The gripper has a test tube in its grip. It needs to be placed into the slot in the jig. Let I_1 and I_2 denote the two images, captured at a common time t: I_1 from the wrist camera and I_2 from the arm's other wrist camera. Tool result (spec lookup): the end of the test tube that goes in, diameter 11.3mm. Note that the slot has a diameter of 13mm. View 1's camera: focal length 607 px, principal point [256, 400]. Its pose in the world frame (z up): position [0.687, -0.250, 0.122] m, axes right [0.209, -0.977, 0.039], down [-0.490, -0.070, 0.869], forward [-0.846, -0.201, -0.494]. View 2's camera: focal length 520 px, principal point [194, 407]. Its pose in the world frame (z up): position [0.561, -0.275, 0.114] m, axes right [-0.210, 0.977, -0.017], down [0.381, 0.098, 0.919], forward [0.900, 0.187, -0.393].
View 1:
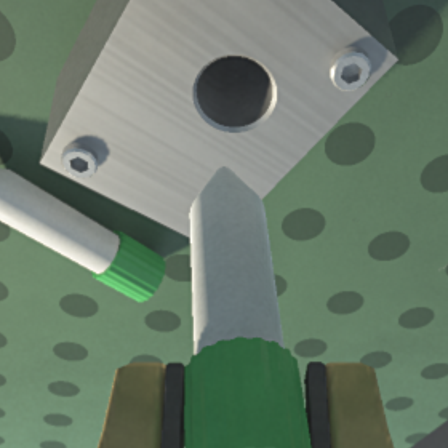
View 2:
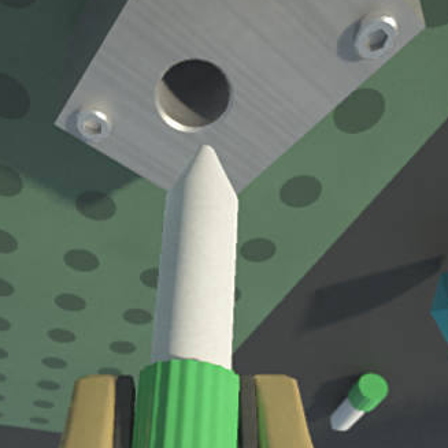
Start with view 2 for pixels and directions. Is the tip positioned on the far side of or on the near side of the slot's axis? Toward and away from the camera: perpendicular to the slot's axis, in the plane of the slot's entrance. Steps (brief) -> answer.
View 2: tip at [205, 151], slot at [193, 98]
View 1: tip at [224, 174], slot at [234, 95]
Let g be the gap along the axis, d the offset away from view 2's camera, and s the offset to the right in view 2
s ≈ 2.1 mm
In view 2 it looks 7.5 mm out along the axis: 0.59 g + 0.81 d - 0.01 s = 7.5
In view 1 it looks 11.2 mm out along the axis: 0.56 g - 0.83 d - 0.01 s = 11.2
Solving: g = 16.3 mm, d = -2.6 mm
Answer: near side
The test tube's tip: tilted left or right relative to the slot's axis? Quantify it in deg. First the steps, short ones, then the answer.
Tip at [205, 151]
30 mm back along its center line: [193, 315]
If it were straight, that would be at [203, 306]
The difference has a component of 9.0 px left
At about 6.98 px/mm, that's 9.0 / 6.98 = 1.3 mm
Its tail end leans asin(1.3 / 30) = 2° that way, so its tip points right
Answer: right, 2°
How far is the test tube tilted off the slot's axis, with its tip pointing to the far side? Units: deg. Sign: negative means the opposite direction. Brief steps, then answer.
Tip at [205, 151]
30 mm back along its center line: [193, 315]
If it were straight, that would be at [203, 306]
The difference has a component of 10.3 px to the far side
At about 3.93 px/mm, that's 10.3 / 3.93 = 2.6 mm
Its tail end leans asin(2.6 / 30) = 5° that way, so its tip points to the near side
Answer: -5
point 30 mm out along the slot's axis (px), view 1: [239, 224]
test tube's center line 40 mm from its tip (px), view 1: [241, 374]
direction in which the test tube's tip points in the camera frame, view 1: [-0.08, -0.82, 0.57]
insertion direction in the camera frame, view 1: [-0.04, -0.87, 0.49]
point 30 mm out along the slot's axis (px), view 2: [190, 228]
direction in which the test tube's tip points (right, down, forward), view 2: [0.06, -0.95, 0.31]
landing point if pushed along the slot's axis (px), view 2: [206, 84]
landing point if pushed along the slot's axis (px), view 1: [222, 109]
